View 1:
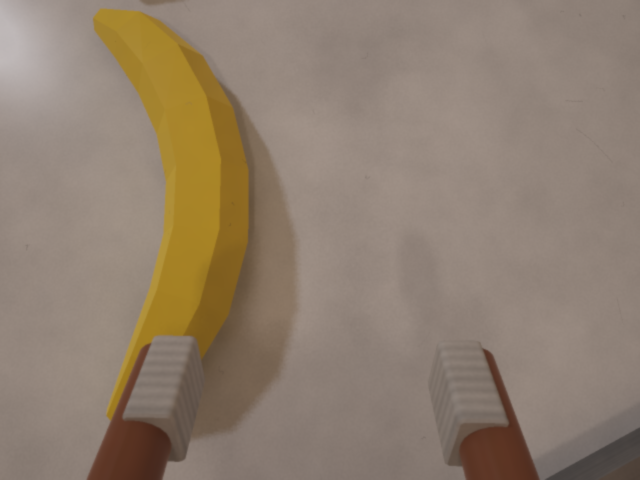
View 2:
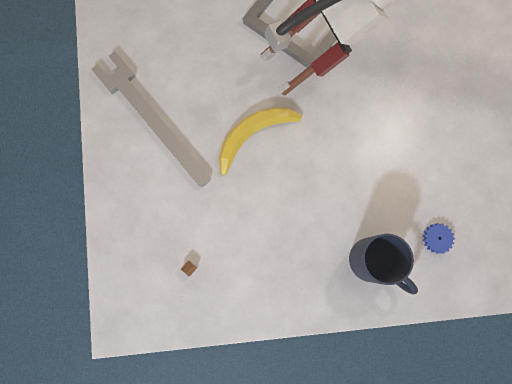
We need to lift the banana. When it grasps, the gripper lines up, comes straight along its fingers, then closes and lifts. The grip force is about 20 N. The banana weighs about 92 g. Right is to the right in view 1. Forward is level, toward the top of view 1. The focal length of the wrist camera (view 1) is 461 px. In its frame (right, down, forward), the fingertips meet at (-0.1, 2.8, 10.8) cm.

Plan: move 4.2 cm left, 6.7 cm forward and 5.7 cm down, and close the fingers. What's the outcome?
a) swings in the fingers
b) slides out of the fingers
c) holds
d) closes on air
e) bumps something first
c

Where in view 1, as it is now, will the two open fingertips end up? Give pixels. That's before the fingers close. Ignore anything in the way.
(139, 181) and (278, 184)

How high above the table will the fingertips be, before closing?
1.4 cm
